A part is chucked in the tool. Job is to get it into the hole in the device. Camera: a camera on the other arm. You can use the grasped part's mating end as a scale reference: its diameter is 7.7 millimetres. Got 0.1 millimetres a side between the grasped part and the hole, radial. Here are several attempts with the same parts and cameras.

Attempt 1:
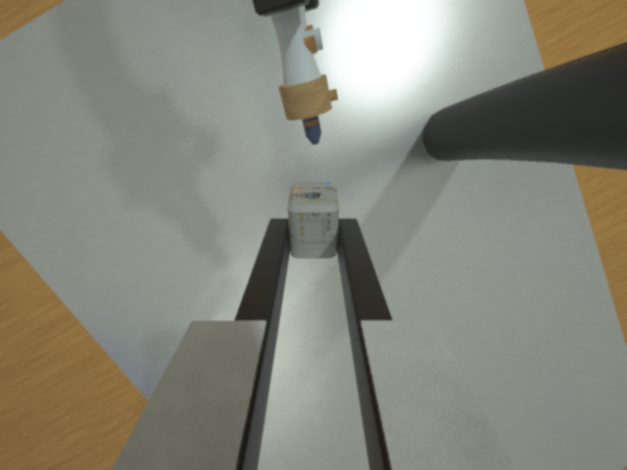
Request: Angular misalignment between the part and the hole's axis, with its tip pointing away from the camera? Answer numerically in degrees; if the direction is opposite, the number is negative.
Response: -1

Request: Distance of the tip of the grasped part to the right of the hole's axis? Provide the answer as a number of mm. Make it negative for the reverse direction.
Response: 1.4

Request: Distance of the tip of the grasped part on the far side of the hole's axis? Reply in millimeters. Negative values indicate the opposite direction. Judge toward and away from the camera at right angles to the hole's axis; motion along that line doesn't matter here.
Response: 10.5
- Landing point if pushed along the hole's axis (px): (315, 185)
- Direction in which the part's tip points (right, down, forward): [0.21, 0.81, 0.55]

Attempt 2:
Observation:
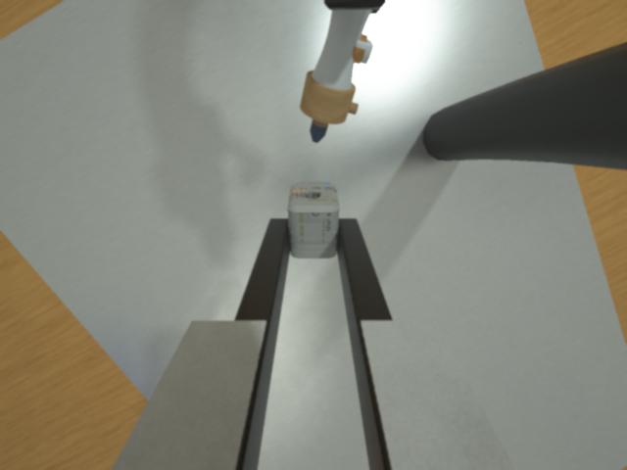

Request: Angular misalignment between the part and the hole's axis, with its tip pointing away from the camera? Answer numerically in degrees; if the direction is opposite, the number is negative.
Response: 11

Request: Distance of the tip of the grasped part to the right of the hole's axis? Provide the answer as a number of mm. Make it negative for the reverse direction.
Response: 1.3

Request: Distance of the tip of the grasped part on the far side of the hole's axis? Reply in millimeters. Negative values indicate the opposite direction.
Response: 10.0
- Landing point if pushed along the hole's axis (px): (315, 186)
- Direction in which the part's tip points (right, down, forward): [-0.24, 0.67, 0.70]

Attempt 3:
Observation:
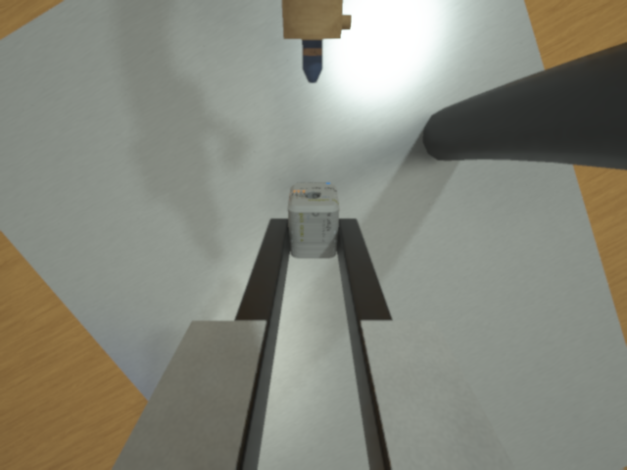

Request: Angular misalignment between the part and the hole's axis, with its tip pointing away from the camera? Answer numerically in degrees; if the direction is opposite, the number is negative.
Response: 0

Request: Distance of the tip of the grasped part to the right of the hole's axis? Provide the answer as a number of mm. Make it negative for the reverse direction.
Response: 0.0

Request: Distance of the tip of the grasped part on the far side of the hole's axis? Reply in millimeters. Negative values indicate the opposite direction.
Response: 0.0
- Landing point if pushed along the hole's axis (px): (312, 194)
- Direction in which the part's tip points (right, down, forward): [0.00, 0.81, 0.58]

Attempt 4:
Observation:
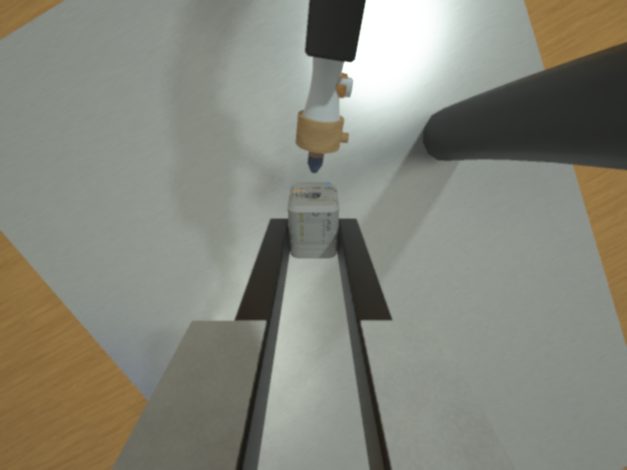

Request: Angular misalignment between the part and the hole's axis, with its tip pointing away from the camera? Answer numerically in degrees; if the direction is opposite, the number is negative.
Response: 2

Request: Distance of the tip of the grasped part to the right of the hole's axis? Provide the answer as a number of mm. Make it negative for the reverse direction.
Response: 0.6

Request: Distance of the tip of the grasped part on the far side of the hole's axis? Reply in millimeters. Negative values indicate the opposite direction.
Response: 9.8
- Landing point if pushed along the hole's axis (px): (313, 186)
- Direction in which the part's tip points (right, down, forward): [-0.12, 0.79, 0.61]

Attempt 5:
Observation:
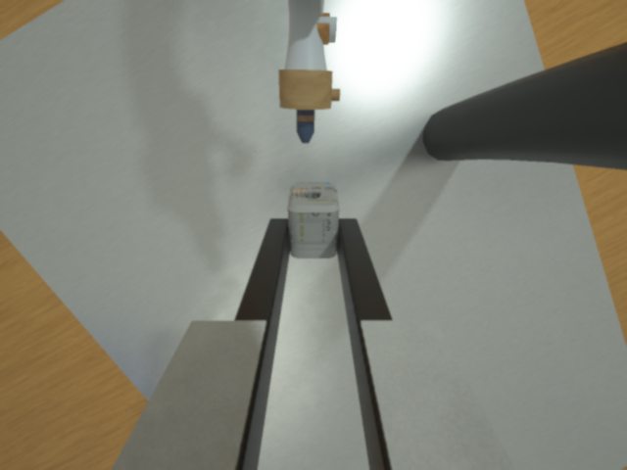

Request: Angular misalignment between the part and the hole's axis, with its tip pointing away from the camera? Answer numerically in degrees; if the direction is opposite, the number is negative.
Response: -7

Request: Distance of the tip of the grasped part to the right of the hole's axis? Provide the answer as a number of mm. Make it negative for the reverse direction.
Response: -3.2

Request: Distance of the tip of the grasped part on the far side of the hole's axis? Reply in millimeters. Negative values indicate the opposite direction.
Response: -1.9
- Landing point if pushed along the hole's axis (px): (306, 196)
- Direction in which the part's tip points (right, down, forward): [-0.02, 0.88, 0.48]

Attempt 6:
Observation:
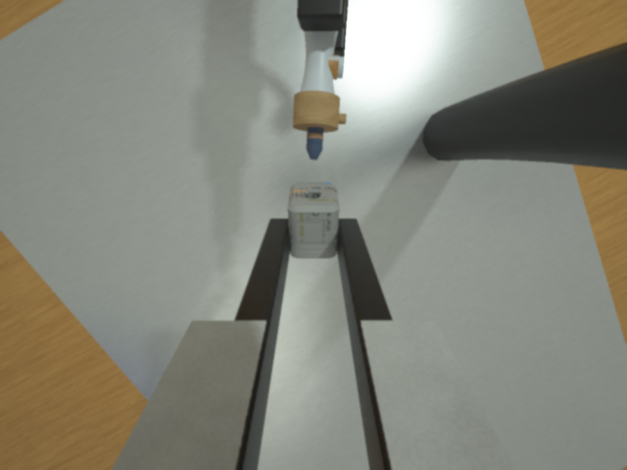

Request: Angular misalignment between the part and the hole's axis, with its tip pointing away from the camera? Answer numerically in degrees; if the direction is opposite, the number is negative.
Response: -25

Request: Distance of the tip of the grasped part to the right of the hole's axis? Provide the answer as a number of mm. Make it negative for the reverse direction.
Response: 0.5

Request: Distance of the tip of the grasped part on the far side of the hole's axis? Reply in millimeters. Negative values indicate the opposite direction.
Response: 4.1
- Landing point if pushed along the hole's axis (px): (313, 191)
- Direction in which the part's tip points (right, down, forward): [-0.06, 0.98, 0.18]

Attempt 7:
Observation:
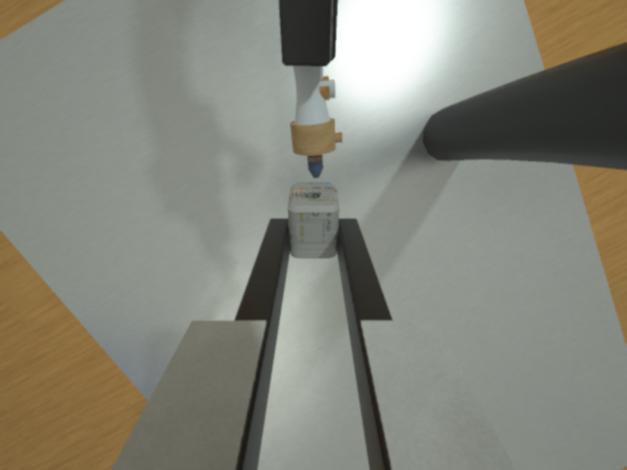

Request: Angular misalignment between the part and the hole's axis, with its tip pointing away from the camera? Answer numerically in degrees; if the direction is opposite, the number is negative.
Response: -4

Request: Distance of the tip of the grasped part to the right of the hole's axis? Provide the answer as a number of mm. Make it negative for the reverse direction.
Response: 1.8

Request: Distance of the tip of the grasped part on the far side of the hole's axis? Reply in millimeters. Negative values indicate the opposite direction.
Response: 11.2
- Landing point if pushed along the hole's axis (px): (316, 185)
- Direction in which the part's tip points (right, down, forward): [0.07, 0.85, 0.51]

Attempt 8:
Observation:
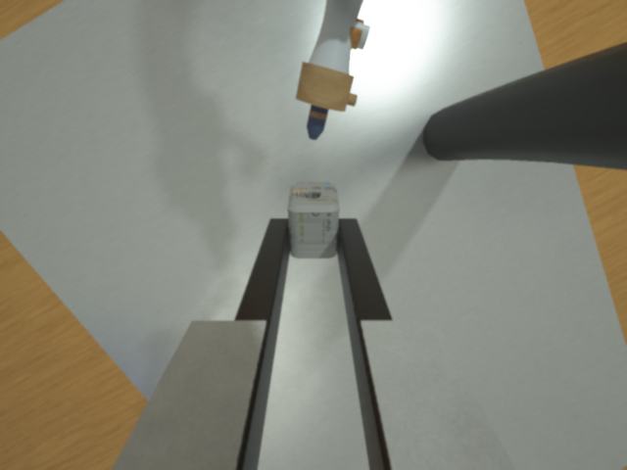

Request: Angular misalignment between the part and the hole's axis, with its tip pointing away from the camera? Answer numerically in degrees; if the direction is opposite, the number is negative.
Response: -6

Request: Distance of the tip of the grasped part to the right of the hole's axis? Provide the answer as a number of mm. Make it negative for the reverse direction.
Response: 0.0

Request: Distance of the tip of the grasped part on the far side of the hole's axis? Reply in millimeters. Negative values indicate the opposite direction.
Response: -0.1
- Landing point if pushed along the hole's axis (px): (312, 194)
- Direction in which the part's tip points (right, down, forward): [-0.23, 0.85, 0.48]
